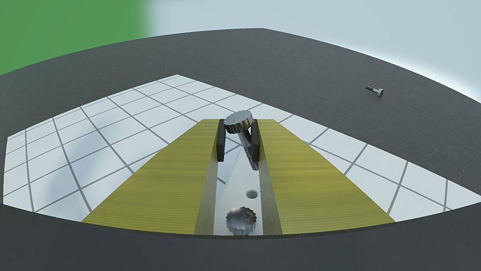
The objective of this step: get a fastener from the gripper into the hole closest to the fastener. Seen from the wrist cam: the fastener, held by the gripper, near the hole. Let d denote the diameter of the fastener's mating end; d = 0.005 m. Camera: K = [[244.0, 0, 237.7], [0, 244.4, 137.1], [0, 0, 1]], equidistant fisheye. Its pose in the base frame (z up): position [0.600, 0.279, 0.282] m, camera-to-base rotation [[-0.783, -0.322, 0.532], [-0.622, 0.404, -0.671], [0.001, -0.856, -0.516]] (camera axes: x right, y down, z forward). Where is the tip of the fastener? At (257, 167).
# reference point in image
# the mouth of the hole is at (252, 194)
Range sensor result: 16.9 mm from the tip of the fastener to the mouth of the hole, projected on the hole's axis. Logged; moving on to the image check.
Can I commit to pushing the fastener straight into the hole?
No. Tilt the fastener's back end 21 degrees right, pivoting on its bottom. Move the fastener 2 mm left. Then guide it straight in.

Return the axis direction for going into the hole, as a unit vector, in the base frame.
[0.00, 0.00, -1.00]

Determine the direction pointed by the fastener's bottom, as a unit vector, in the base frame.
[-0.30, -0.18, -0.94]

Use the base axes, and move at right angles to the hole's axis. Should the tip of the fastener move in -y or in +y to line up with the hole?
+y

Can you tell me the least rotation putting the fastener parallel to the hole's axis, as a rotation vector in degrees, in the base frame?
[11, -18, 0]

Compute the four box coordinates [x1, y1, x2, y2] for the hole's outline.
[246, 190, 257, 198]

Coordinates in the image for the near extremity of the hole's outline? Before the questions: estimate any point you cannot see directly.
(251, 198)

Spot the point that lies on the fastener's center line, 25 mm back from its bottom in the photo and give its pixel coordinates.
(238, 120)

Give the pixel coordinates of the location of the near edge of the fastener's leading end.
(257, 170)

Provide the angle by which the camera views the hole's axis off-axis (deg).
46 degrees

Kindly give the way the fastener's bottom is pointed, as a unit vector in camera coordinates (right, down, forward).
[0.35, 0.82, 0.45]

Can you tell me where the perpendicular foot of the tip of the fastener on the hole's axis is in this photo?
(253, 167)

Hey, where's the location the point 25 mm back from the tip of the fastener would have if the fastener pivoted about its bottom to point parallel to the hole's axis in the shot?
(260, 117)

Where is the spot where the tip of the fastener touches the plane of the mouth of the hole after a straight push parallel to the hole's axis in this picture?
(255, 194)
